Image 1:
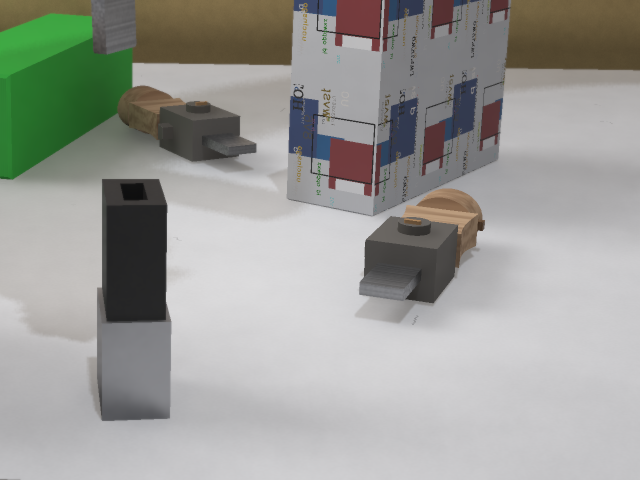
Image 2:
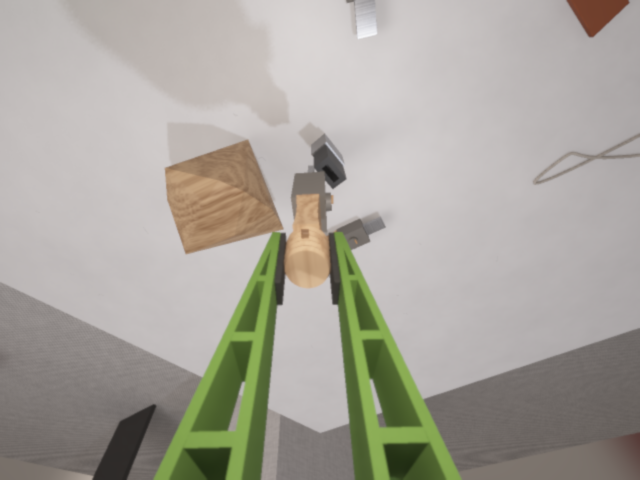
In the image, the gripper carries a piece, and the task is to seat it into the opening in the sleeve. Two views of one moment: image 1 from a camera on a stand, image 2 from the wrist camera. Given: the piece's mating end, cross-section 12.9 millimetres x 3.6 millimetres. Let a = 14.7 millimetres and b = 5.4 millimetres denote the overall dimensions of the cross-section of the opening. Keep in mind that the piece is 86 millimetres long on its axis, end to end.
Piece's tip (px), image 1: (115,49)
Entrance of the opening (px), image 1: (133,191)
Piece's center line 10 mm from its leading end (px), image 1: (113,6)
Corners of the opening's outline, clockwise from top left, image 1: (120,183), (143,183), (148,200), (123,200)
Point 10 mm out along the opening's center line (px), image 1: (134,148)
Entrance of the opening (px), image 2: (330,173)
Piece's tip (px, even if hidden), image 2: (311,174)
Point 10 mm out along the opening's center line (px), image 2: (331,179)
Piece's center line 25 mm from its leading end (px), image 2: (310,194)
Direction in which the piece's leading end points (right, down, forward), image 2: [0.01, -0.62, 0.79]
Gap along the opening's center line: 29 mm
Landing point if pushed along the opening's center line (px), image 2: (311,158)
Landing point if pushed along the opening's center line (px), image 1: (115,171)

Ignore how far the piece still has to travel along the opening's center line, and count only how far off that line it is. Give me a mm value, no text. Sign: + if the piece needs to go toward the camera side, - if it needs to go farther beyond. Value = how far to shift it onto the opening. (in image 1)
18

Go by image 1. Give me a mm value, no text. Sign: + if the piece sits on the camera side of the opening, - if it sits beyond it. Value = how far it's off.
-18

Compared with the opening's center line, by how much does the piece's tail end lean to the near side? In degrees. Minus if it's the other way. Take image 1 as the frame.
0

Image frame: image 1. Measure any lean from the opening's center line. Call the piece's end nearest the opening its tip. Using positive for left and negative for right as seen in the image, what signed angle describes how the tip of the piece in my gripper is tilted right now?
-2°

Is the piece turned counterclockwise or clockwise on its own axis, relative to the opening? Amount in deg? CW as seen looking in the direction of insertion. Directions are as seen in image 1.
36 degrees clockwise

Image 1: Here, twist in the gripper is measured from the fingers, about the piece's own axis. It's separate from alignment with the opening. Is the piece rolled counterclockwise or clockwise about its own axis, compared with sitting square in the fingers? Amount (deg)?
5 degrees counterclockwise

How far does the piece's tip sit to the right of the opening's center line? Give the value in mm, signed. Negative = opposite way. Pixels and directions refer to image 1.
-4

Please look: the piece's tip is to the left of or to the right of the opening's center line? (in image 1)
Left

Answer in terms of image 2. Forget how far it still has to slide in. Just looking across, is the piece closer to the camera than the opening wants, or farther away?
closer

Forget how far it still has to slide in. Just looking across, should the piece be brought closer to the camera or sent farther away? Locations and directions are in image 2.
farther away
